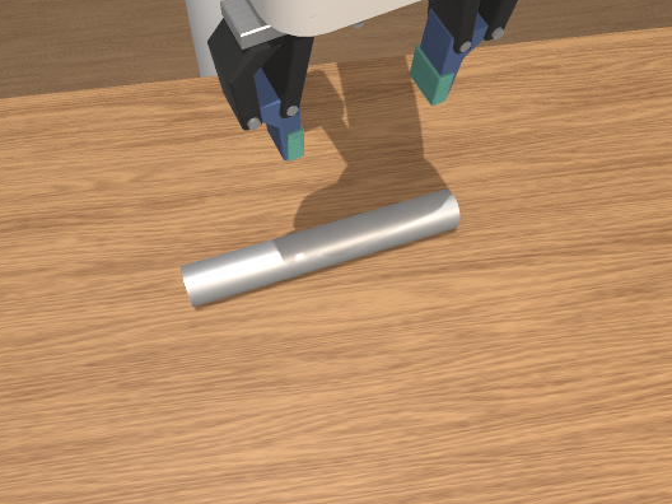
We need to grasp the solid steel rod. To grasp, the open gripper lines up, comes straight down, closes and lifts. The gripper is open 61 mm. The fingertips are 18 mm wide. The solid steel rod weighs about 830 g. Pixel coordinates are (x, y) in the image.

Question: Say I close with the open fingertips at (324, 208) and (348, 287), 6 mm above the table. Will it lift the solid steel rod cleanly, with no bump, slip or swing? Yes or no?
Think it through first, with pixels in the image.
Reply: Way in: clear.
The fingers overlap it by 21 mm from their tips.
Width at the pads: 28 mm
Once gripped, the pads press on it about 5° from head-on.
Weight: about 830 g
Center of mass: (322, 246), 10 mm horizontally from the middle of where it's gripped
The pads can hold that.
Answer: Yes
